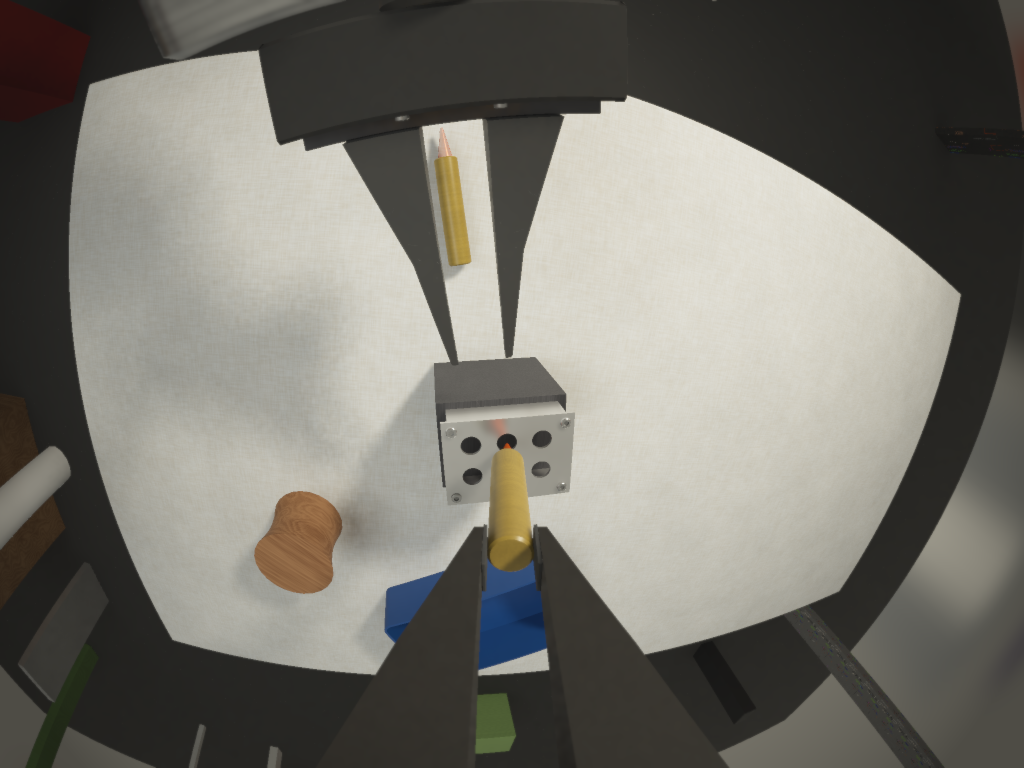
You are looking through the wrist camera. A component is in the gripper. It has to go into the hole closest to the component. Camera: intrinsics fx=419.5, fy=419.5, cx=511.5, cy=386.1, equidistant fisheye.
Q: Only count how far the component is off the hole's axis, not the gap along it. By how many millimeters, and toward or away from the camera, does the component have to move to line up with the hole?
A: 1.1 mm toward the camera.
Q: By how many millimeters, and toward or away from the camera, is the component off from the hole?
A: 1.1 mm away from the camera.
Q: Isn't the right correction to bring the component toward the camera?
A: Yes
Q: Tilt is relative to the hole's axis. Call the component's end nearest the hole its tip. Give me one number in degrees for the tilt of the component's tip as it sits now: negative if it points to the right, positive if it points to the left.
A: -7°
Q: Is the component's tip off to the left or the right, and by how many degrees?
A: The right, 7°
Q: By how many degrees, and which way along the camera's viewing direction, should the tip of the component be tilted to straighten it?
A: 8° toward the camera
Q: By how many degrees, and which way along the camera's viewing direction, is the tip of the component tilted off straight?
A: 8° away from the camera
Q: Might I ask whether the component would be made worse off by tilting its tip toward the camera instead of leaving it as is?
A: No
